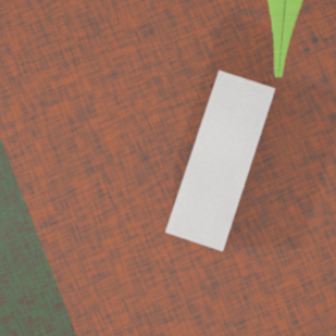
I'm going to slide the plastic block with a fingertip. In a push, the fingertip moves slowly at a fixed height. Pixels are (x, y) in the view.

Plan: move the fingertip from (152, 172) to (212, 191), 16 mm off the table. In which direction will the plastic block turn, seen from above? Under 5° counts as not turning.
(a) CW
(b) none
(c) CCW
c
